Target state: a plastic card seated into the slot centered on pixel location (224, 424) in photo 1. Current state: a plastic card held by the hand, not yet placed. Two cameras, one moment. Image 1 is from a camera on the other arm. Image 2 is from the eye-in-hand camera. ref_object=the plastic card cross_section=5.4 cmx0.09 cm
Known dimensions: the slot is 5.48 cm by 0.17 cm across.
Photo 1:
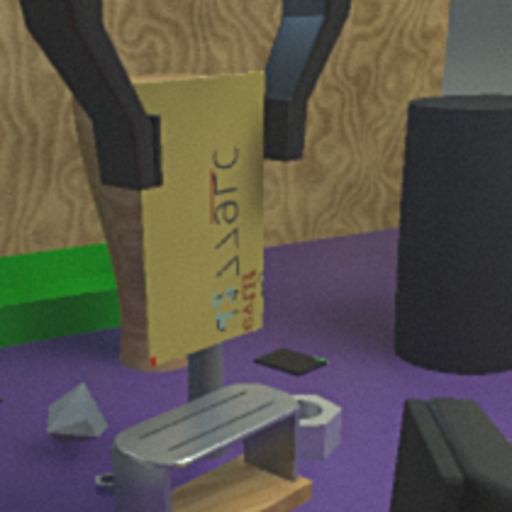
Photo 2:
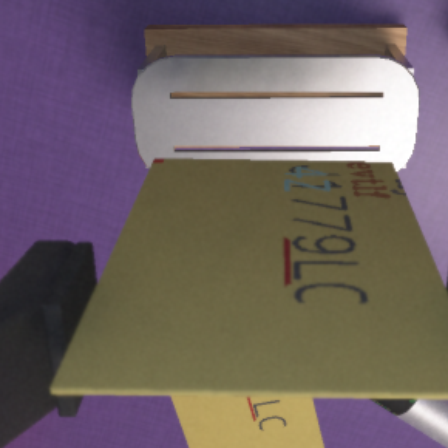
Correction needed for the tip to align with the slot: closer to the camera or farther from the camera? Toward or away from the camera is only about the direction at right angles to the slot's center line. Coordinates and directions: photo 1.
Closer
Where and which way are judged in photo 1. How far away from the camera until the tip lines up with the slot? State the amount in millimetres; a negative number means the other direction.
-3.9
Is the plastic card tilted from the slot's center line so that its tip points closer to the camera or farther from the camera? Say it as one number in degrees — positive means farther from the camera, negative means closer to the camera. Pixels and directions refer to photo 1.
0.0
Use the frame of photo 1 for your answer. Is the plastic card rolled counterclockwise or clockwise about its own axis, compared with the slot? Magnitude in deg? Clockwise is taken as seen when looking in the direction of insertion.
1.0° clockwise
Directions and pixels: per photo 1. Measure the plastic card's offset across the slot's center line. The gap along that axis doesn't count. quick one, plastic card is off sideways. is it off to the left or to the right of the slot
to the left
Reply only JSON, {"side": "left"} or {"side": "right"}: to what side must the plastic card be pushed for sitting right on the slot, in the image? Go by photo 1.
{"side": "right"}
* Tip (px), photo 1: (208, 346)
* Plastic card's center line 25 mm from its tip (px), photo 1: (207, 275)
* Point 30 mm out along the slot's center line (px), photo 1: (223, 344)
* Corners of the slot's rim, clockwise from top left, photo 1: (168, 449), (272, 401), (275, 402), (171, 450)
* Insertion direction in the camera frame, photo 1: [0.03, 0.90, 0.44]
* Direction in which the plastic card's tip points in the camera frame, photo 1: [0.03, 0.90, 0.44]
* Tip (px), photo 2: (273, 161)
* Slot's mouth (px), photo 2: (276, 148)
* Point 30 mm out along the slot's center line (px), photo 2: (276, 190)
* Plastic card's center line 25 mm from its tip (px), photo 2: (272, 203)
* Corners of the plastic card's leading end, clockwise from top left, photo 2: (160, 158), (386, 161), (385, 164), (160, 161)
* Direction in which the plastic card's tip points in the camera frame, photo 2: [0.00, -0.48, 0.88]
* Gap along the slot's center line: 28.1 mm
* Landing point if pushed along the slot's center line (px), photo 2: (273, 125)
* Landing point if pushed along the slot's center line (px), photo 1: (210, 420)
